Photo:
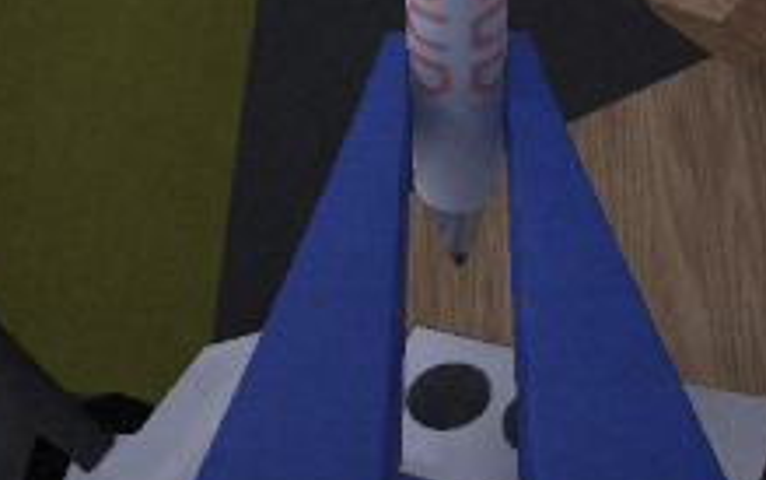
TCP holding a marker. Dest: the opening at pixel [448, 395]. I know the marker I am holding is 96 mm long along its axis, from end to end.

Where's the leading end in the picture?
[459, 264]

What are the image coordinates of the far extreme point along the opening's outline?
[439, 364]

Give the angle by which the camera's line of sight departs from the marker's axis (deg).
38°

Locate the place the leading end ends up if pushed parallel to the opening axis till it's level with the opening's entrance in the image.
[485, 357]

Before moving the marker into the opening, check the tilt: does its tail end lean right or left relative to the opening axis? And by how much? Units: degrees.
Right, 9°

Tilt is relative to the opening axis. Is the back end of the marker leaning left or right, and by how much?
Right, 9°

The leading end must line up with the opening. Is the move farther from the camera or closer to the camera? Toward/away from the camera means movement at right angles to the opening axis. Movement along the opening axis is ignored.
Closer

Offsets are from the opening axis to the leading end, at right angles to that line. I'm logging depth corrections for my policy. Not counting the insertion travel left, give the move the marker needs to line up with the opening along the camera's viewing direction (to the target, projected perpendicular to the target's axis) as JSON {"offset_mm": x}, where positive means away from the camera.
{"offset_mm": -6}

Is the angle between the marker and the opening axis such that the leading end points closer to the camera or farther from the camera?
Farther
